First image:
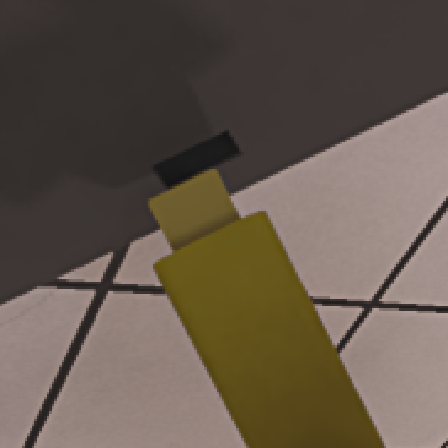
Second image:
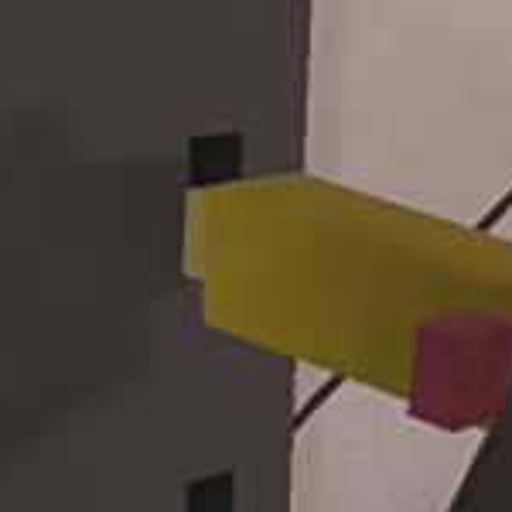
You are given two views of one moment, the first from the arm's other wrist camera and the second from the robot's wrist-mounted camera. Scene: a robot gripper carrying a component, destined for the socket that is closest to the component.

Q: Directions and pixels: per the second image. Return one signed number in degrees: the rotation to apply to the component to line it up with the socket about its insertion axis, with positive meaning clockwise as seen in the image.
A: -5
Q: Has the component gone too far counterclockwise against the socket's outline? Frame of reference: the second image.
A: No
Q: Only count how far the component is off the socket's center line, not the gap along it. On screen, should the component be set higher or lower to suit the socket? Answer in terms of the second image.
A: higher
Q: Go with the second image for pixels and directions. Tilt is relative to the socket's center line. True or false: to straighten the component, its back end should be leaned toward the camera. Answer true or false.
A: true
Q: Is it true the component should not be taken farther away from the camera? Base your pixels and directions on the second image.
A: No
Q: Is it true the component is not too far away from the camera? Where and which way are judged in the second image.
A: Yes
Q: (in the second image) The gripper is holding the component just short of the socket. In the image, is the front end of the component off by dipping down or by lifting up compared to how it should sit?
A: down
